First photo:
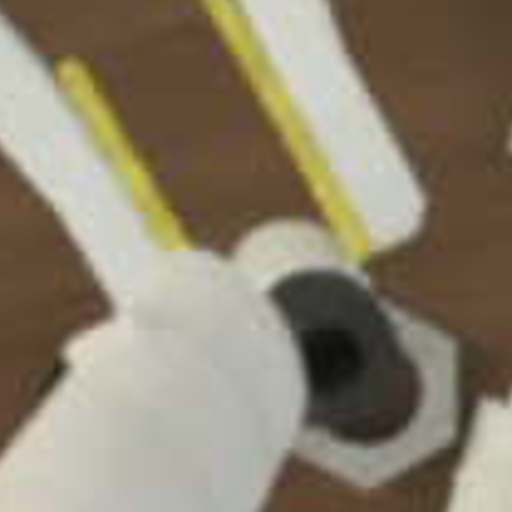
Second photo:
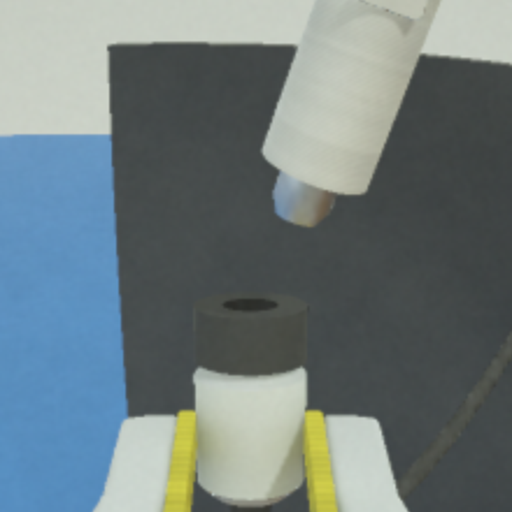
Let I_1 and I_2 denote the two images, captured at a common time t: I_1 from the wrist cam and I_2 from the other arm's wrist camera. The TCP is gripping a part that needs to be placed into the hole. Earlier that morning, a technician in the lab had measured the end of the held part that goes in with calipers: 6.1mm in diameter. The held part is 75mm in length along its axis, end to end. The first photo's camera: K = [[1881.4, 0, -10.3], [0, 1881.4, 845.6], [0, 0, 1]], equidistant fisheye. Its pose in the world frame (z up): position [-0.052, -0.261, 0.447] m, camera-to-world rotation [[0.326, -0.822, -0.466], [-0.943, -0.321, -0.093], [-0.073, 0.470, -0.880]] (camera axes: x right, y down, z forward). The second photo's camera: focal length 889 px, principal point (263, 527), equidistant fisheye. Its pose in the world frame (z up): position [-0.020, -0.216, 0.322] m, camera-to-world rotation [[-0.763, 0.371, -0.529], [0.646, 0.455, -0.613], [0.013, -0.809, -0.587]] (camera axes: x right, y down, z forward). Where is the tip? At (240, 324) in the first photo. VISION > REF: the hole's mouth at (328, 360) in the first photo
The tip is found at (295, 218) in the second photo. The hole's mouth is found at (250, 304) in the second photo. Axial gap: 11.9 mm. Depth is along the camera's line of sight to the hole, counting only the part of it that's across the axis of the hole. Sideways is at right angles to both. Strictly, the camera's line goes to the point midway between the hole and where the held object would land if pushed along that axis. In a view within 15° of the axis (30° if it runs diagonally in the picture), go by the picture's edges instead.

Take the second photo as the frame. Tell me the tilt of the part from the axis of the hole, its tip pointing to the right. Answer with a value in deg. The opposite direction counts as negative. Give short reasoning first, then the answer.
Tip at (295, 218)
20 mm back along its center line: (363, 34)
If it were straight, that would be at (298, 23)
The difference has a component of 64.0 px to the right
At about 10.44 px/mm, that's 64.0 / 10.44 = 6.1 mm
Its back end leans asin(6.1 / 20) = 18° that way, so its tip points to the left
=> -18

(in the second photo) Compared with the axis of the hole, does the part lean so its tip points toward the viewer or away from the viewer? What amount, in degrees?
Away, 8 deg

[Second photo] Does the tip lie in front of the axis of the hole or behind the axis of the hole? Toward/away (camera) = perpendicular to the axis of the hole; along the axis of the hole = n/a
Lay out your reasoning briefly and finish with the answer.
The second photo: tip at (295, 218), hole at (250, 304)
The first photo: tip at (240, 324), hole at (328, 360)
Let g be the gap along the axis, d the offset away from the second photo's camera, and s the offset to the right in the second photo
s ≈ 4.8 mm
In the second photo it looks 8.9 mm out along the axis: 0.97 g + 0.23 d - 0.01 s = 8.9
In the first photo it looks -5.7 mm out along the axis: 0.38 g + 0.92 d + 0.03 s = -5.7
Solving: g = 11.9 mm, d = -11.3 mm
=> In front
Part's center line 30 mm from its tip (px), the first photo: (145, 478)
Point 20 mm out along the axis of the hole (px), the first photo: (369, 447)
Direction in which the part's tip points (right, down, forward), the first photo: [0.32, -0.58, 0.75]
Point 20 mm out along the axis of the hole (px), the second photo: (251, 134)
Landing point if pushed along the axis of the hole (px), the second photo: (294, 329)
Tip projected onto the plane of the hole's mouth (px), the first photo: (222, 280)

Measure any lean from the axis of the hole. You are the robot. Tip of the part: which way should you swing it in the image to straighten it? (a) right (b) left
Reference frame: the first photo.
b

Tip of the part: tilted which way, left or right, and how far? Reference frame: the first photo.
18° to the right
